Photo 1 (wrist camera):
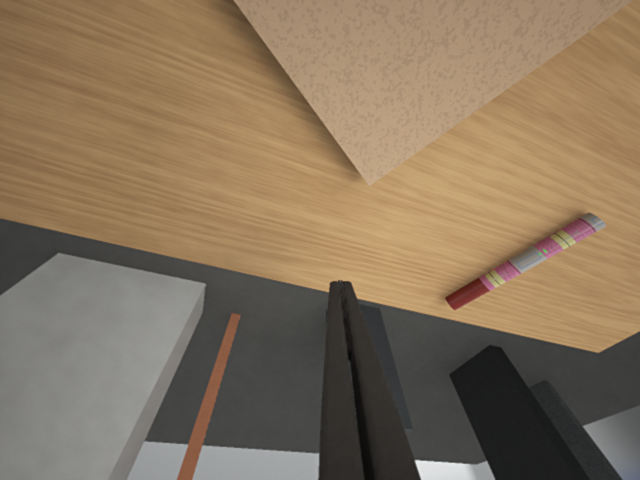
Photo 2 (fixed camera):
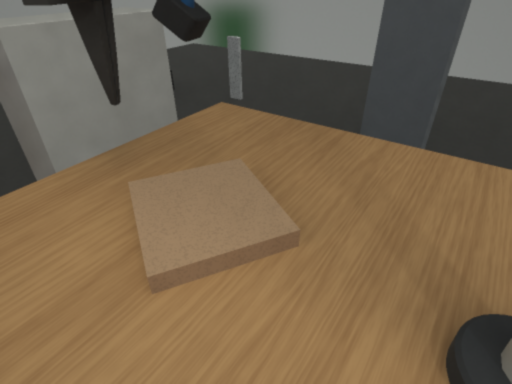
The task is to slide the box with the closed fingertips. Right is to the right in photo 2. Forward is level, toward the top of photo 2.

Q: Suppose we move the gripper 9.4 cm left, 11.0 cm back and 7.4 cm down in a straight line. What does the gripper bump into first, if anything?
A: Nothing
